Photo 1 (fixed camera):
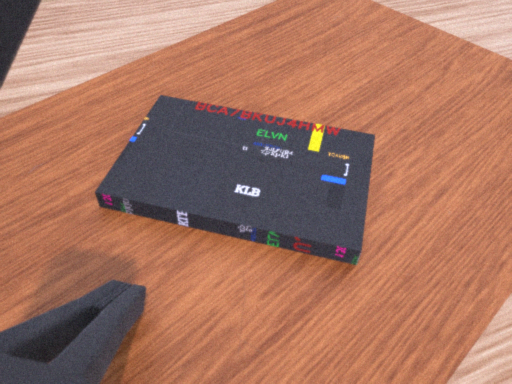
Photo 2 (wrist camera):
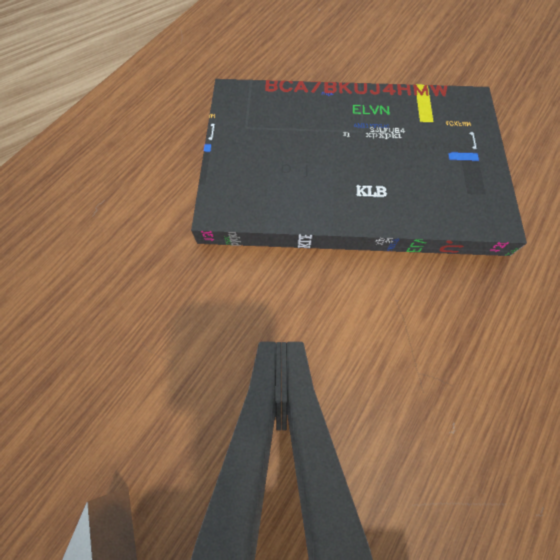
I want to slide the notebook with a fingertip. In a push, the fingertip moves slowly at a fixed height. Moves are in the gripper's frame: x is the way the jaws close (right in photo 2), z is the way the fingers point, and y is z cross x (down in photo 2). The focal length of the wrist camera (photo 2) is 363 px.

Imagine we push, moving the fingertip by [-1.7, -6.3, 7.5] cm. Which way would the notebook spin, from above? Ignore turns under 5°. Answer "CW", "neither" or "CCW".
CW

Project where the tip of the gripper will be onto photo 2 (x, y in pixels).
[246, 158]

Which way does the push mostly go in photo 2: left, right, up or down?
up

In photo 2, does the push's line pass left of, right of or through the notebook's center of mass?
Left of it
